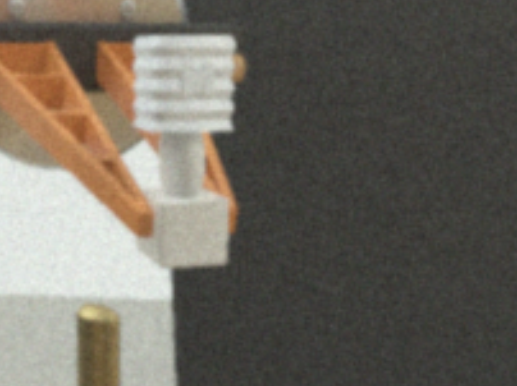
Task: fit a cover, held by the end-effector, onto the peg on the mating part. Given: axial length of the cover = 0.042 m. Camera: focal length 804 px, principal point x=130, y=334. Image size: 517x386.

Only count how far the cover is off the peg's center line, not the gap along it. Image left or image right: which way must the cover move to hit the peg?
Image left
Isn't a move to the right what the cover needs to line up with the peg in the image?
No
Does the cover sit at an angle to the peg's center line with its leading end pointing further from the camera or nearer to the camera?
further
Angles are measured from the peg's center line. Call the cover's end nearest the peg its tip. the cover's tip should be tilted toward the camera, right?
yes
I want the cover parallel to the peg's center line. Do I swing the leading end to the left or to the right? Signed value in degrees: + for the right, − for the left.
-1
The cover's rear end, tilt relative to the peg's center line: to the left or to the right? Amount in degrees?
1 degree left
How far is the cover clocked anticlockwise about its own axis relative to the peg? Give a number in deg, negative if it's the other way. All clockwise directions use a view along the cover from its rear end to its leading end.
-28
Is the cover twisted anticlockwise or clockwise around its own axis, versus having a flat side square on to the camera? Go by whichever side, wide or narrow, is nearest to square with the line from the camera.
anticlockwise
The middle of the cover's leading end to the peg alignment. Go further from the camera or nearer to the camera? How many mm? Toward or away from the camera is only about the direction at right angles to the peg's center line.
18.5 mm nearer
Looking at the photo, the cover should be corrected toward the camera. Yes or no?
Yes
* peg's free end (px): x=97, y=306
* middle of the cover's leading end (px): x=179, y=255
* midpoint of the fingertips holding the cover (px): x=187, y=223
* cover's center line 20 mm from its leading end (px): x=181, y=157
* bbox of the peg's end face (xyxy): [83, 302, 112, 310]
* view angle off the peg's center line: 76 degrees
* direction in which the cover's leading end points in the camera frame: [0.00, 0.94, 0.33]
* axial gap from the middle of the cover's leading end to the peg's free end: 6.2 mm
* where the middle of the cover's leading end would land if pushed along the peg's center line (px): x=178, y=285
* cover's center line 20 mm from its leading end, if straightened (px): x=181, y=156
